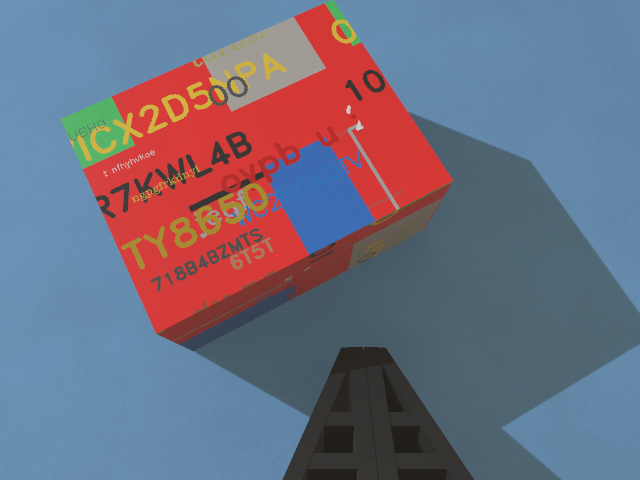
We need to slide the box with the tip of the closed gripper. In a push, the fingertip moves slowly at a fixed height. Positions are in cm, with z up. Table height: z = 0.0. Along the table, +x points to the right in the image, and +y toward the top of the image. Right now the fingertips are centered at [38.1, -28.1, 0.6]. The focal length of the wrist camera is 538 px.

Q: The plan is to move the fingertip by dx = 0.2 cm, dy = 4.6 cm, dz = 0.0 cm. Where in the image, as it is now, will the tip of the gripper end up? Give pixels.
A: [367, 181]

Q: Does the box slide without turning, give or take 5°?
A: No

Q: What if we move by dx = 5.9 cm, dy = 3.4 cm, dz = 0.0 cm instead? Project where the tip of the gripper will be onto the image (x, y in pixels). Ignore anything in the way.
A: [604, 225]
